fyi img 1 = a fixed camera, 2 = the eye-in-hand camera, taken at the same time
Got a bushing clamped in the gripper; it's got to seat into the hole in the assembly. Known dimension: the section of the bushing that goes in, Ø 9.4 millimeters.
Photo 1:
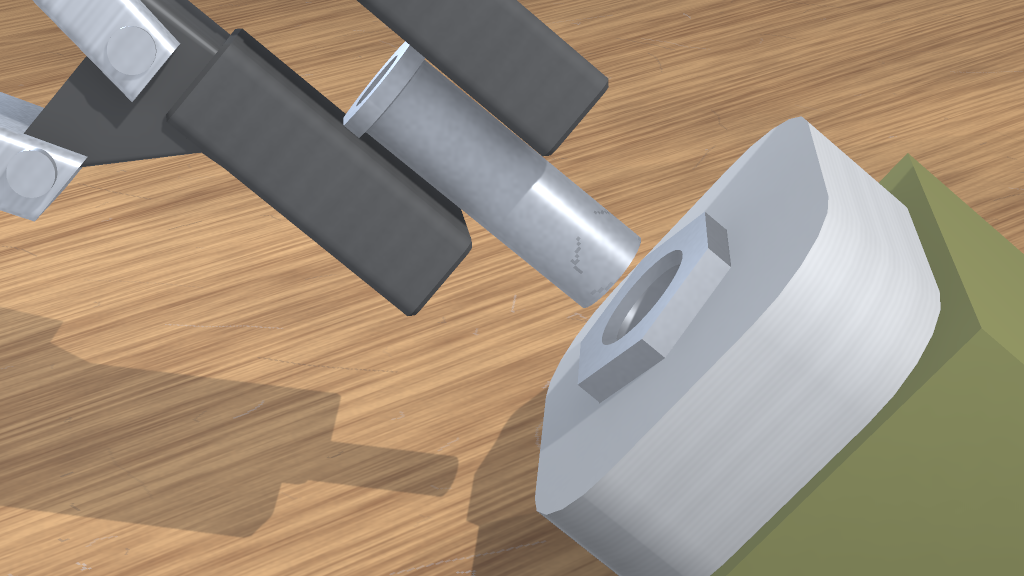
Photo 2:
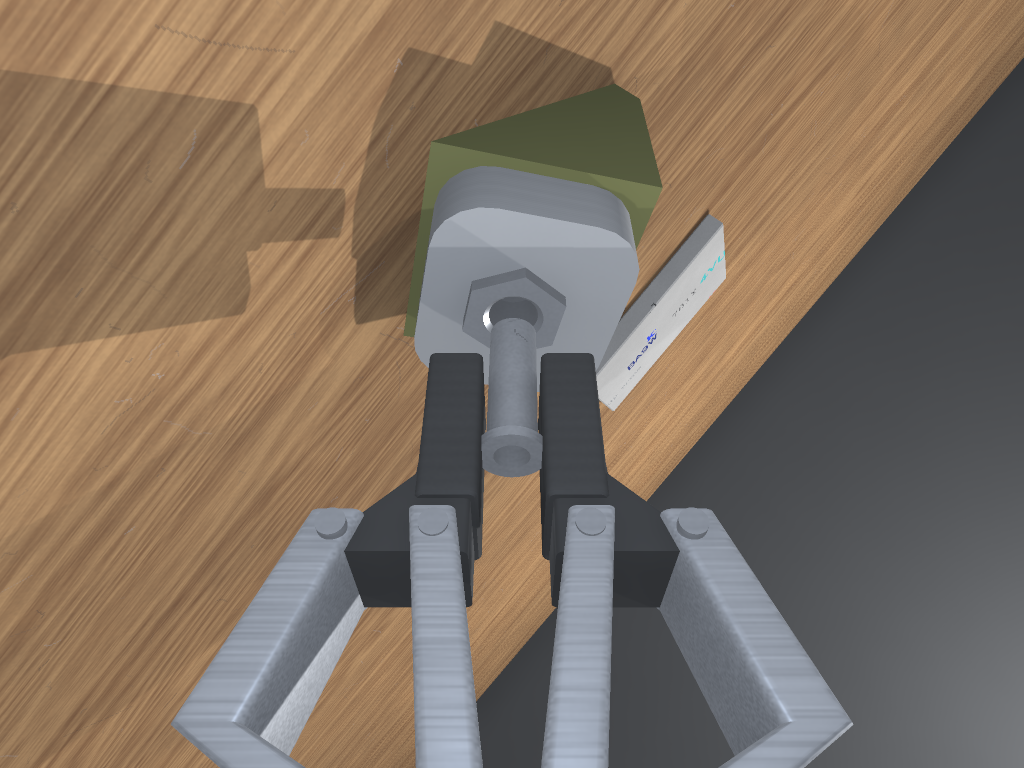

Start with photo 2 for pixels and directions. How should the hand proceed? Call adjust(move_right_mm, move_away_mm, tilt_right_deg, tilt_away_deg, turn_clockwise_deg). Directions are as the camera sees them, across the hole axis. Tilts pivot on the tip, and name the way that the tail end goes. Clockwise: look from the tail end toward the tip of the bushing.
adjust(0.0, -0.4, 0, 0, 0)
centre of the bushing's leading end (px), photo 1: [611, 272]
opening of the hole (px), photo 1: [641, 297]
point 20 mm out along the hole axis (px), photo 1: [495, 176]
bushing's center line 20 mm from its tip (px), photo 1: [462, 150]
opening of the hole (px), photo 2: [513, 319]
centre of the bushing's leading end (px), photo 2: [513, 334]
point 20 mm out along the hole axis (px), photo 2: [513, 389]
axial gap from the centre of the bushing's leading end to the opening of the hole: 4.3 mm
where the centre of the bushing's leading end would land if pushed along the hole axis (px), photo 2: [513, 320]
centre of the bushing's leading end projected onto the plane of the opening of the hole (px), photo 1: [642, 298]
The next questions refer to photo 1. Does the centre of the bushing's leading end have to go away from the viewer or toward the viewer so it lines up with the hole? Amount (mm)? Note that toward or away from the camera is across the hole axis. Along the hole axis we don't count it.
0.4 mm away
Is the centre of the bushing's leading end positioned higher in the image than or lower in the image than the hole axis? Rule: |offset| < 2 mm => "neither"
neither
